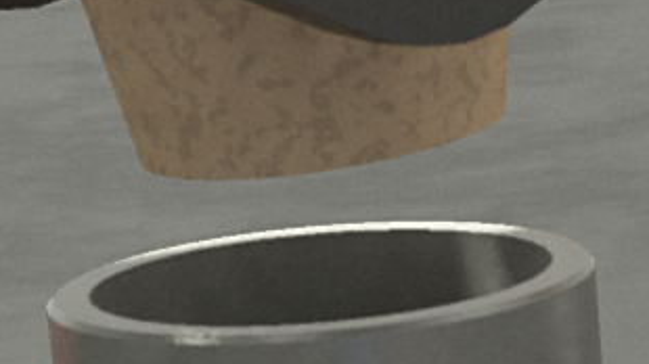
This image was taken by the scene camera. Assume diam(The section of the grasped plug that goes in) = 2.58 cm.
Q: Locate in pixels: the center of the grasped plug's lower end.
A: (323, 134)

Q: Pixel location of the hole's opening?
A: (321, 275)

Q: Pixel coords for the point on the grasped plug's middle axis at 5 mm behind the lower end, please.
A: (309, 47)

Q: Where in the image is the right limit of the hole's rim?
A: (552, 255)

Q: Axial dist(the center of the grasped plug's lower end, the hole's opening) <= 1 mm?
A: no

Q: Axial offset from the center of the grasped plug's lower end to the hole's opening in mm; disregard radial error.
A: 8 mm

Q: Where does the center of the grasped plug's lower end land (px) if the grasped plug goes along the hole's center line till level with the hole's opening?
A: (335, 271)

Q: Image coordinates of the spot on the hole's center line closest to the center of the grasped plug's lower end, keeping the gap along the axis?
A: (309, 137)

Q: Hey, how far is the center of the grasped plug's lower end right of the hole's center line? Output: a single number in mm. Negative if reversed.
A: 1

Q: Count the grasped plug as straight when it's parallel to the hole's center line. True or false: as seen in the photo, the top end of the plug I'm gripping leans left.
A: True

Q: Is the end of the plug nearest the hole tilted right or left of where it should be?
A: right

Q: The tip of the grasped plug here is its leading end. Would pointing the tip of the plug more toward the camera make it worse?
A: No

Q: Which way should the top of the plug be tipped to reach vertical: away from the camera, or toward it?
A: away
